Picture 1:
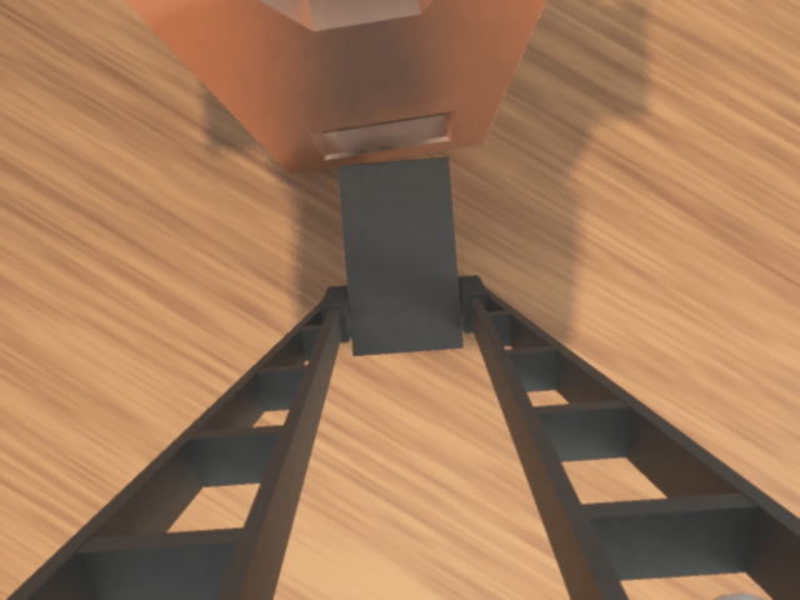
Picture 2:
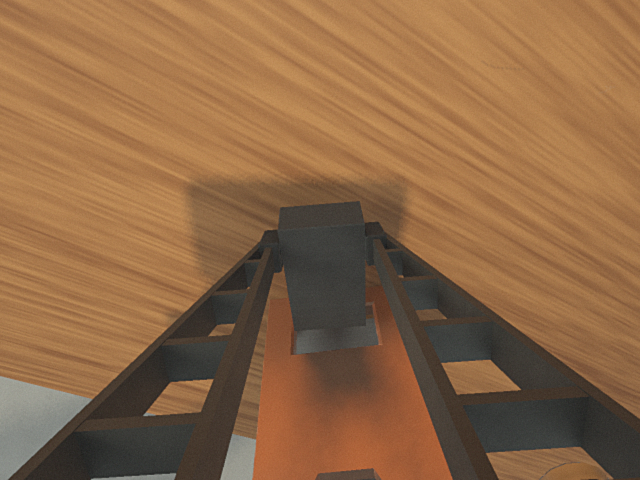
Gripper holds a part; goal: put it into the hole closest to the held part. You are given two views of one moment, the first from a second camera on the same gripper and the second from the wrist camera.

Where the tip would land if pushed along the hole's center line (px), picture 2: [331, 329]
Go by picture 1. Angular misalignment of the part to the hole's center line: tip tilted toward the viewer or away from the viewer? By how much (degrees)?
1° toward
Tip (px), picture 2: [329, 315]
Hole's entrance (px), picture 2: [334, 327]
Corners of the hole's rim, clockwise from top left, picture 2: [294, 313], [372, 303], [379, 342], [293, 353]
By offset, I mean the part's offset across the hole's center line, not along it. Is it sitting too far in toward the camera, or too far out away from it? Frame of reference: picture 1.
Too far in toward the camera
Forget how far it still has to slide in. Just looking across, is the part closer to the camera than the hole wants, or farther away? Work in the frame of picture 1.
closer
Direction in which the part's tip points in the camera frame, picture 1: [-0.08, -1.00, -0.01]
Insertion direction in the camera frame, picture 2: [0.14, 0.79, 0.60]
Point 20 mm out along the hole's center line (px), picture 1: [395, 206]
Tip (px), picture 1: [394, 168]
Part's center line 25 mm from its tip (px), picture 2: [325, 271]
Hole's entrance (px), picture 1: [385, 137]
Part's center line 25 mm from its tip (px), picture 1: [400, 256]
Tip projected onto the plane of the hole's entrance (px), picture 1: [389, 135]
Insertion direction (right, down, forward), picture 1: [-0.15, -0.99, 0.01]
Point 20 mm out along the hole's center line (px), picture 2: [328, 295]
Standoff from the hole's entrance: 9 mm
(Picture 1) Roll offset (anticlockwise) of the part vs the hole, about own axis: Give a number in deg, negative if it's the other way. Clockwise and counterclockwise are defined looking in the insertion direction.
0
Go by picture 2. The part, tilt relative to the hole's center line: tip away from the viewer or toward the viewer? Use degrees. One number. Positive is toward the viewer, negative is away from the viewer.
1
